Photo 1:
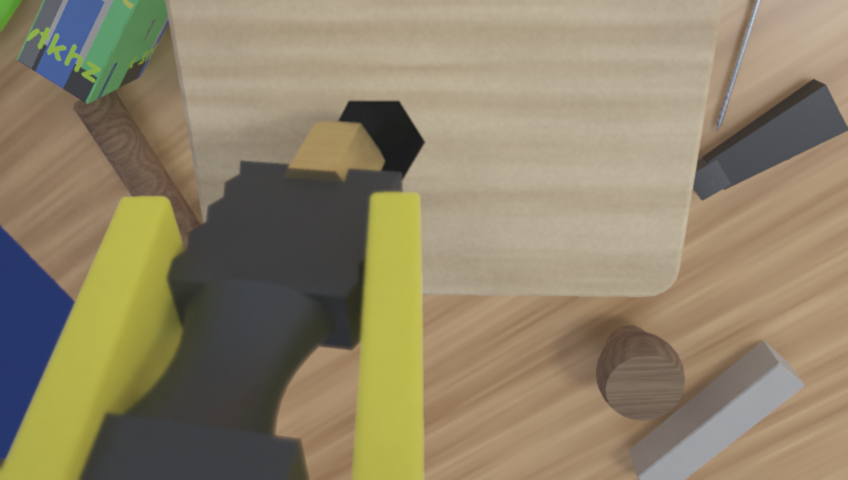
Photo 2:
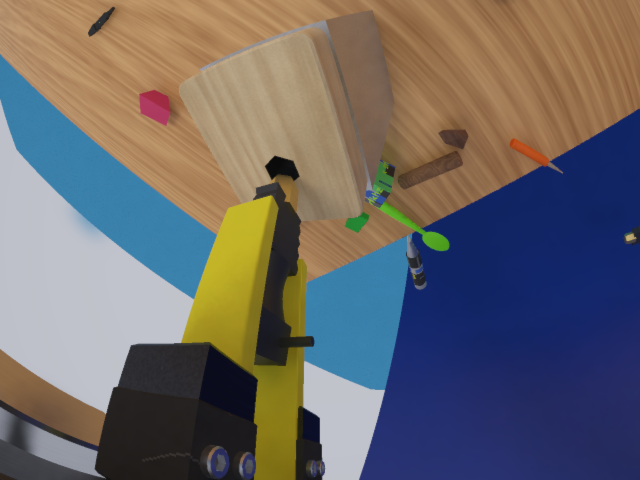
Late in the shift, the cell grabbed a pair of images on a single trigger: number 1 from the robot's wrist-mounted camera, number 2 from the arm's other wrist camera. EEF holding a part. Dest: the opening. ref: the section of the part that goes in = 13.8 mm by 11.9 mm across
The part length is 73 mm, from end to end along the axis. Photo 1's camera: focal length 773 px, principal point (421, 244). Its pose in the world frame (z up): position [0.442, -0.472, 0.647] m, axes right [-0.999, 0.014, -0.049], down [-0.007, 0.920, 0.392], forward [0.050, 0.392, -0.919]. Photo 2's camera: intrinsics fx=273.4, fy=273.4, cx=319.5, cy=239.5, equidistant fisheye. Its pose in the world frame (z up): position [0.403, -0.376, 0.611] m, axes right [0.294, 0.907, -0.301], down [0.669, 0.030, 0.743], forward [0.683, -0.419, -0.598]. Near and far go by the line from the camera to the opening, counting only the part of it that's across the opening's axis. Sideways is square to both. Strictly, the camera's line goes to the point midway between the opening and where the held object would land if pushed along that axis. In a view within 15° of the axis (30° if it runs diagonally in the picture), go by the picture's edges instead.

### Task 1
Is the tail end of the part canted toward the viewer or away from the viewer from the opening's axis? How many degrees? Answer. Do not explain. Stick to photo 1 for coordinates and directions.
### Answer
Away, 12°
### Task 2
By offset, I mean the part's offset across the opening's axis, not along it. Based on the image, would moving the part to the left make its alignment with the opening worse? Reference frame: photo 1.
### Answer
Yes
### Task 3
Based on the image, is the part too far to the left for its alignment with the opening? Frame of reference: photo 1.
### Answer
Yes
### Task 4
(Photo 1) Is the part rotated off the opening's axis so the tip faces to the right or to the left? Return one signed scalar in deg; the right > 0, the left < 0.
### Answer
5
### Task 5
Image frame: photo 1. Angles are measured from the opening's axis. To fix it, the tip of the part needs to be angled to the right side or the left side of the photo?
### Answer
It needs to be angled to the left side.
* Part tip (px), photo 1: (346, 147)
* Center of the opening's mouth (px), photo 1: (375, 142)
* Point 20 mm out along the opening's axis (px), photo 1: (361, 194)
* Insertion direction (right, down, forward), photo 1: [0.05, -0.48, 0.88]
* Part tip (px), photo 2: (283, 183)
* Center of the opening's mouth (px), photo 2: (282, 171)
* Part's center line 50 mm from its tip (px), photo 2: (268, 292)
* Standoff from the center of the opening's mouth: 2.9 mm
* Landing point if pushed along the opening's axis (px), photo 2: (285, 179)
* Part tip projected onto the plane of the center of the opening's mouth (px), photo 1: (349, 141)
